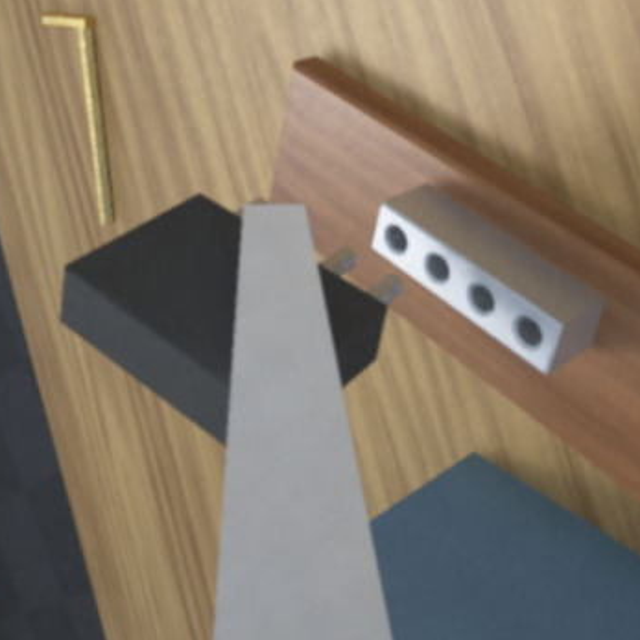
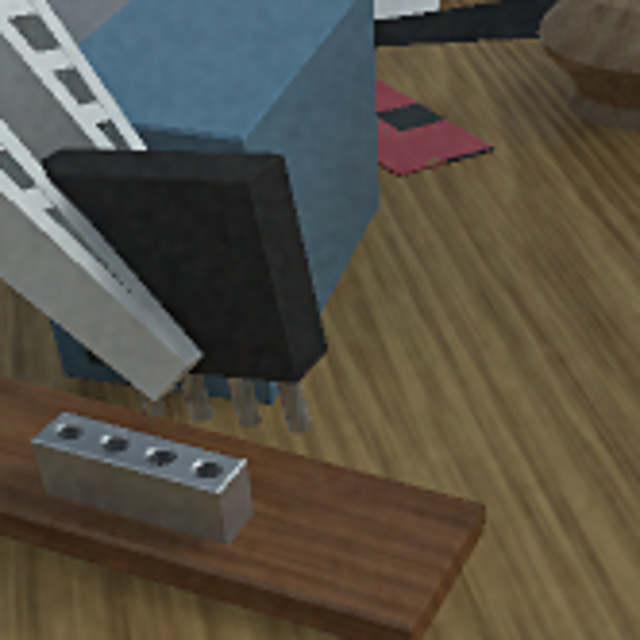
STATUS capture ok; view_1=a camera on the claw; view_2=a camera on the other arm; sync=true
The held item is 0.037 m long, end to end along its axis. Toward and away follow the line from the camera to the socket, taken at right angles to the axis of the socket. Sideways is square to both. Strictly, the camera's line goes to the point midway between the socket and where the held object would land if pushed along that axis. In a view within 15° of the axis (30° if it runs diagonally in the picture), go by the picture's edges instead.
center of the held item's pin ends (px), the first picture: (325, 243)
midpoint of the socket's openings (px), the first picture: (458, 284)
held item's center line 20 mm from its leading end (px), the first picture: (238, 302)
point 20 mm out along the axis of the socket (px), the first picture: (361, 333)
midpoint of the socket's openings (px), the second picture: (138, 449)
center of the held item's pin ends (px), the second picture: (226, 419)
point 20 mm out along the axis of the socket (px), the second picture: (112, 334)
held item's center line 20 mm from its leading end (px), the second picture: (187, 289)
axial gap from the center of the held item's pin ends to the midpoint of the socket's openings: 10.2 mm
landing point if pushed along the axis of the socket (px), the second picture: (235, 475)
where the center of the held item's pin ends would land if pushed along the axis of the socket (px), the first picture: (373, 223)
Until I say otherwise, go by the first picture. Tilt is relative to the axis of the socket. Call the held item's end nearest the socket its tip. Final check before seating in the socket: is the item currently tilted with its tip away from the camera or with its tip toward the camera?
It is tilted with its tip 6° away from the camera.
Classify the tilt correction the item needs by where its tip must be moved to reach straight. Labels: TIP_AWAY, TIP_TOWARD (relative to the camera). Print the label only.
TIP_TOWARD
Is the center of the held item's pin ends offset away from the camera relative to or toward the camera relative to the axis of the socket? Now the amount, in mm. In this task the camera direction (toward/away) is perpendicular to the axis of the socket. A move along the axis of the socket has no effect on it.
away, 10.7 mm
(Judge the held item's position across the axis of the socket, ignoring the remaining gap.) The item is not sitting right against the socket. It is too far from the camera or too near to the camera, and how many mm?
Too far from the camera, by 10.7 mm.
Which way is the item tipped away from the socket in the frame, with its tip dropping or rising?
rising
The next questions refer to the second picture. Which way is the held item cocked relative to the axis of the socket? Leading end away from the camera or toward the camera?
toward
